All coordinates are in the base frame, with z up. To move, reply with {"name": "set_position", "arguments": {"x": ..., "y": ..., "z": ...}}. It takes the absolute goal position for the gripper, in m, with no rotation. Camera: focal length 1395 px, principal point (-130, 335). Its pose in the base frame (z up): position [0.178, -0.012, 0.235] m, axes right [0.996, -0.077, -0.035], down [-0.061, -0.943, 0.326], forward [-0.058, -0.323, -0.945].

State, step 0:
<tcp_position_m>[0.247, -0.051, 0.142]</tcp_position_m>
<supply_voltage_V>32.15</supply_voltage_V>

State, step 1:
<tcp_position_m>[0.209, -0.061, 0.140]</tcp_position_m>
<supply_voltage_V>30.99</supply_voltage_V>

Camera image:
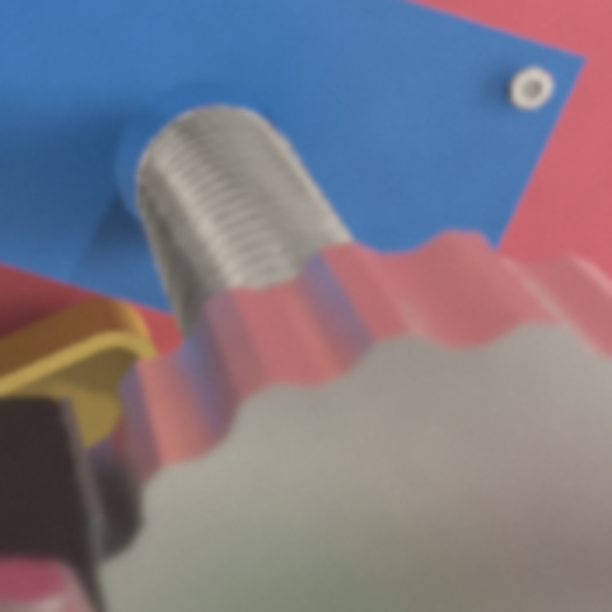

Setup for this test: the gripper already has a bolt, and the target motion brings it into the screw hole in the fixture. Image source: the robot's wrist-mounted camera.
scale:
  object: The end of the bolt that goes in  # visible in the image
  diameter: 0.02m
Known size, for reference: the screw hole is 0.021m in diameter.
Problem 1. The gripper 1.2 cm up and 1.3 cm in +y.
{"name": "set_position", "arguments": {"x": 0.209, "y": -0.048, "z": 0.152}}

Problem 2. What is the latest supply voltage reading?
30.99 V

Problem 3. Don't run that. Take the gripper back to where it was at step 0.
{"name": "set_position", "arguments": {"x": 0.247, "y": -0.051, "z": 0.142}}
